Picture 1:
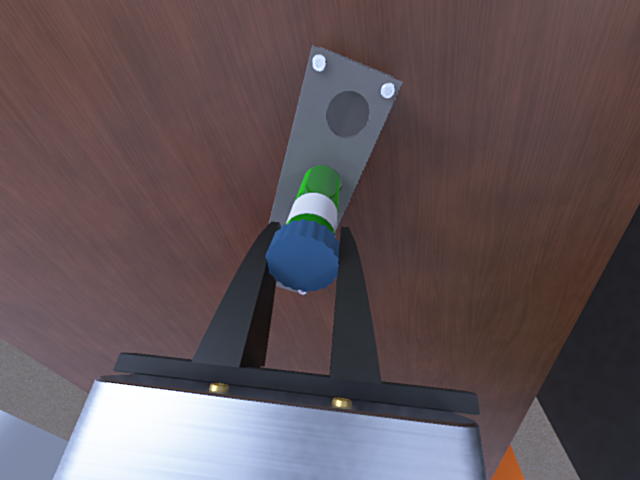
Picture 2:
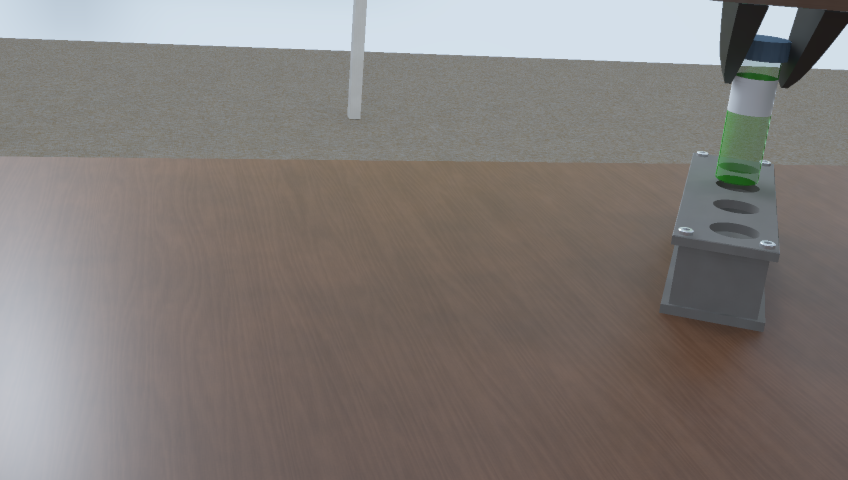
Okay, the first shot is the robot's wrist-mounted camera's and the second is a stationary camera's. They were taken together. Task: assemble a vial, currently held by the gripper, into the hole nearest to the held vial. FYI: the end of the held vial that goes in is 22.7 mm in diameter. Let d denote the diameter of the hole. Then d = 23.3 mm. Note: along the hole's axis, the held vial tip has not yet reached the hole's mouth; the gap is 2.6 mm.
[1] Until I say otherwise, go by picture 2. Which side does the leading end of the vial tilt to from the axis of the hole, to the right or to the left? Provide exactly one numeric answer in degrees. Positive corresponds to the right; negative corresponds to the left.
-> 0
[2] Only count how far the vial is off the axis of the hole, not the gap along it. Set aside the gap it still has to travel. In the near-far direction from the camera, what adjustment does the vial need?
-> Move it nearer the camera.
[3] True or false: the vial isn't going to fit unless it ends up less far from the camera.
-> True
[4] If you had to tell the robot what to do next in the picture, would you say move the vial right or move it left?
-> I'd say move it right.
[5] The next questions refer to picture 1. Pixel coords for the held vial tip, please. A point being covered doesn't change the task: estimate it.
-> [321, 182]
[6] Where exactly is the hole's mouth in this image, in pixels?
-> [323, 183]
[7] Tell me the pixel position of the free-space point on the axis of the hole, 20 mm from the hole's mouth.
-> [320, 197]
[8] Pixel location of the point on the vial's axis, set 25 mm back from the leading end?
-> [317, 201]
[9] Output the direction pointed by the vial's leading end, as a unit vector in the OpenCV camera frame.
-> [0.10, -0.59, 0.80]
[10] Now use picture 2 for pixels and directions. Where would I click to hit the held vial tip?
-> [736, 180]
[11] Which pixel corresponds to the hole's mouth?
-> [737, 186]
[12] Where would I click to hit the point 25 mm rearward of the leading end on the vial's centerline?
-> [744, 135]
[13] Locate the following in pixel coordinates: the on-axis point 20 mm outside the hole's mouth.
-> [744, 150]
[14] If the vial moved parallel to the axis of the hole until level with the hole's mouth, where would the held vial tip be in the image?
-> [735, 185]
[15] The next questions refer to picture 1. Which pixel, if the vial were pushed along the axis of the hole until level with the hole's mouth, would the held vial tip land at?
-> [322, 180]
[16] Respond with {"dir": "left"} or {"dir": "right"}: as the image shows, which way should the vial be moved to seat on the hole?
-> {"dir": "right"}
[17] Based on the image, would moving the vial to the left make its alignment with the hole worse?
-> Yes
